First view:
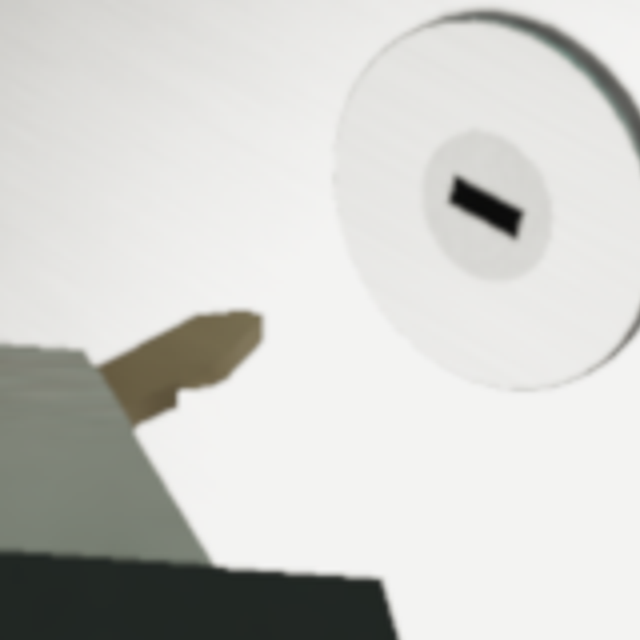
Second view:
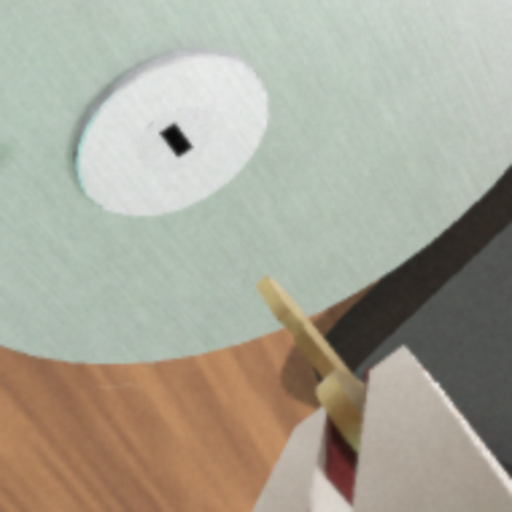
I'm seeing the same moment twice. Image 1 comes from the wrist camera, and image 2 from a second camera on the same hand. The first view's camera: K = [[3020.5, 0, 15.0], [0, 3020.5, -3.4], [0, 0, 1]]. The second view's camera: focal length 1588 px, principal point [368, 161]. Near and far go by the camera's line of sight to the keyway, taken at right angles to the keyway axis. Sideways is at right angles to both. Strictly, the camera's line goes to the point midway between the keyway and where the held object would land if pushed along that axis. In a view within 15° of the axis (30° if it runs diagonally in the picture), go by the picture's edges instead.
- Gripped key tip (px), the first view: [256, 323]
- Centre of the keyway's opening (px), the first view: [486, 206]
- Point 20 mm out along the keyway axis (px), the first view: [332, 273]
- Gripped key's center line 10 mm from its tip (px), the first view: [163, 374]
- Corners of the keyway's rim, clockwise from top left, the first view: [454, 171], [526, 210], [517, 242], [446, 203]
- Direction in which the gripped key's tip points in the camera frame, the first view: [0.68, -0.27, 0.68]
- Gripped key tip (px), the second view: [264, 282]
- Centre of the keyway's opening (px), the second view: [176, 140]
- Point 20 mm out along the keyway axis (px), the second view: [234, 232]
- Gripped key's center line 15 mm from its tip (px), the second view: [323, 358]
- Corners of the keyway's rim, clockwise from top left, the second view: [158, 132], [174, 121], [193, 147], [177, 158]
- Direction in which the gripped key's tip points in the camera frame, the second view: [-0.54, -0.59, 0.60]
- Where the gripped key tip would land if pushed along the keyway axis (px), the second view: [170, 134]
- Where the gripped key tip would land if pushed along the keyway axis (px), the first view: [503, 214]

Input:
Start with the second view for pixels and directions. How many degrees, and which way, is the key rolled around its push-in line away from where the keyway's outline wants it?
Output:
11° counterclockwise.

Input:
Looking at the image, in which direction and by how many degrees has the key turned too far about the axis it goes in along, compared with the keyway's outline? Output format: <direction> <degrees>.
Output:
counterclockwise 11

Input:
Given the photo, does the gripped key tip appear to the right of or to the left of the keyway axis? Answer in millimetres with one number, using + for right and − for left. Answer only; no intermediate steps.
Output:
-0.2

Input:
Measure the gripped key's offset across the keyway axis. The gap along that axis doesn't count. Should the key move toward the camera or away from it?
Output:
away

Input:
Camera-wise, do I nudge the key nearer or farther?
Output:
farther

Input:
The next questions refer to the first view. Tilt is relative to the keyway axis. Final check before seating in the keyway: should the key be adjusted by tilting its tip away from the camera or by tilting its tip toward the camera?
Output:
It should be adjusted by tilting its tip 3° away from the camera.

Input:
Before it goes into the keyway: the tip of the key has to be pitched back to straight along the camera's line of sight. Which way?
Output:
Away from the lens

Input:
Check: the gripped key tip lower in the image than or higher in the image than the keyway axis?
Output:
Lower

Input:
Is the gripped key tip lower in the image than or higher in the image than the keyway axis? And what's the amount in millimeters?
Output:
Lower, 1.1 mm
